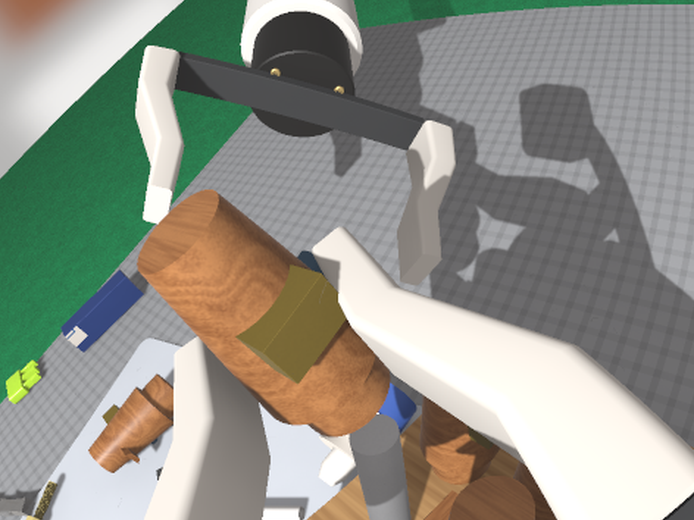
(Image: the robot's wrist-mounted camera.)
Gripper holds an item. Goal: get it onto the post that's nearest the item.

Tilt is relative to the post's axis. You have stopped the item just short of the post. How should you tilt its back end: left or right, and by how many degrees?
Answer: Right, 20°

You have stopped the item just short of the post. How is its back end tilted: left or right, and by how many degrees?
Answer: Left, 20°

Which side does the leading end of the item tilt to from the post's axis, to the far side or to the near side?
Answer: Far side

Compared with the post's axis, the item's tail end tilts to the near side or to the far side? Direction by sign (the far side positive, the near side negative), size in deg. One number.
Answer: -3

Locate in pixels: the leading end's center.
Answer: (346, 392)

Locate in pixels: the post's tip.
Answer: (373, 434)

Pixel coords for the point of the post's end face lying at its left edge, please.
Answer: (349, 441)

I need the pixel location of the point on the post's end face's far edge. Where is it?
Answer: (369, 415)

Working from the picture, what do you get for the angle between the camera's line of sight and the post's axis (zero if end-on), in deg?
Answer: 37°

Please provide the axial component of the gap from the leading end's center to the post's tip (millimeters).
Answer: 23.4 mm

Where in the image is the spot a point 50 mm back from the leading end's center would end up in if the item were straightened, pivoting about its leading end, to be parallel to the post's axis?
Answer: (301, 240)

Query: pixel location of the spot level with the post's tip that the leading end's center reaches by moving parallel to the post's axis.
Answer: (359, 442)
